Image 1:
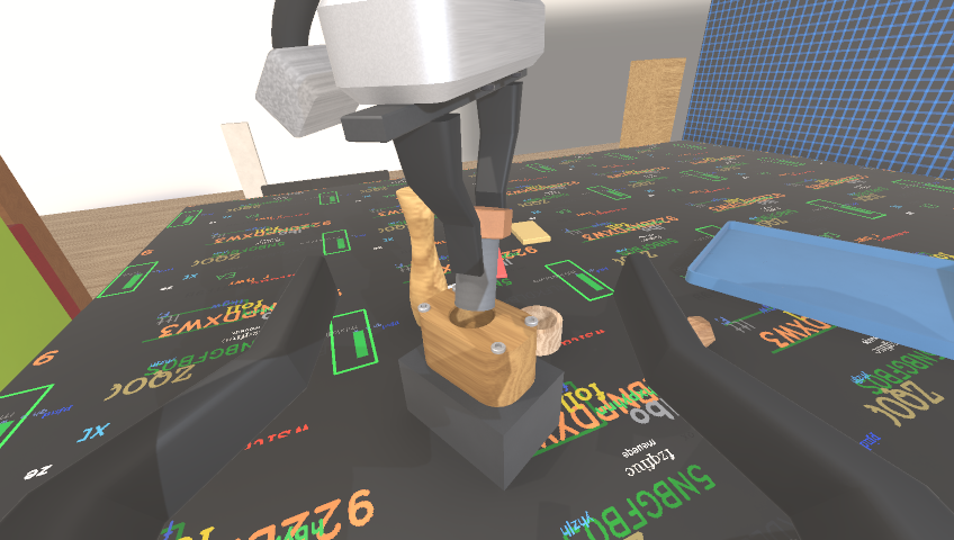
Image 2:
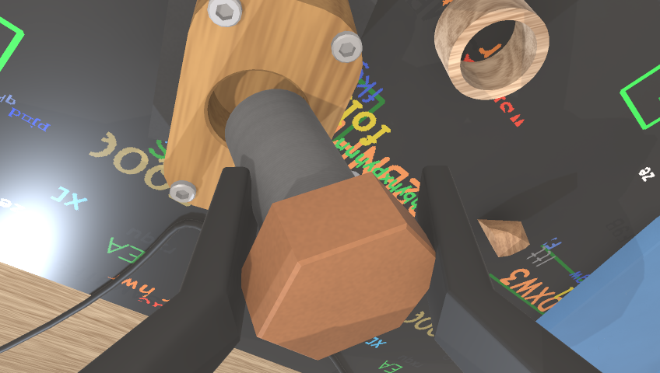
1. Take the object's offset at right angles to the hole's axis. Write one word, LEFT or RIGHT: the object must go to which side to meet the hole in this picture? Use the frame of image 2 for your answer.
LEFT

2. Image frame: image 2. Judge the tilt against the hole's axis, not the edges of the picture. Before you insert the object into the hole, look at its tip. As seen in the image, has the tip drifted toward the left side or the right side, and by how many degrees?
The left side, 16 degrees

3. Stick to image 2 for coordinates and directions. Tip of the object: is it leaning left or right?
Left.

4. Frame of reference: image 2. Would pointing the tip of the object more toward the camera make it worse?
No

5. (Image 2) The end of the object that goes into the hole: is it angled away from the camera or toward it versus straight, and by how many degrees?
Away from the camera, 2°
